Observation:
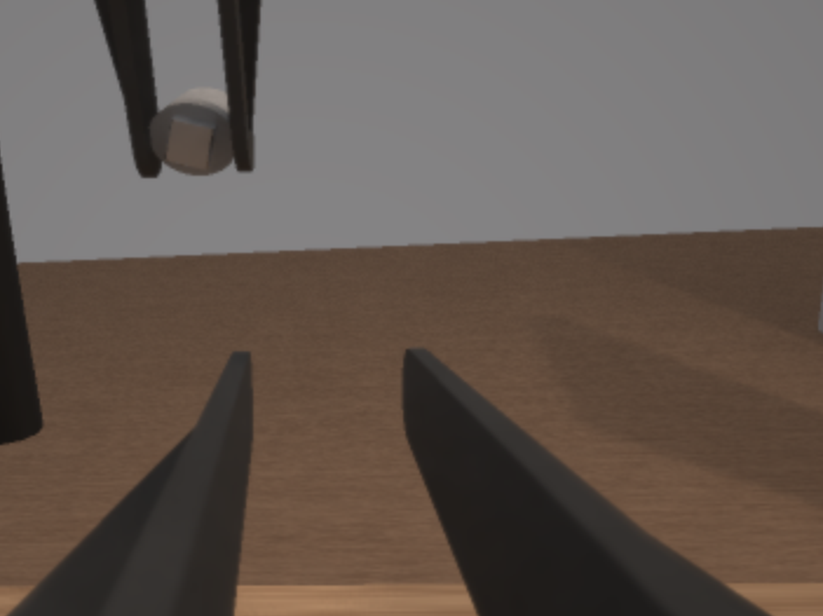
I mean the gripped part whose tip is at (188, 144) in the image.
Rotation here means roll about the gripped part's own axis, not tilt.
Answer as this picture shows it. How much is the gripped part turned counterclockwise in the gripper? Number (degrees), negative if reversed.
-17
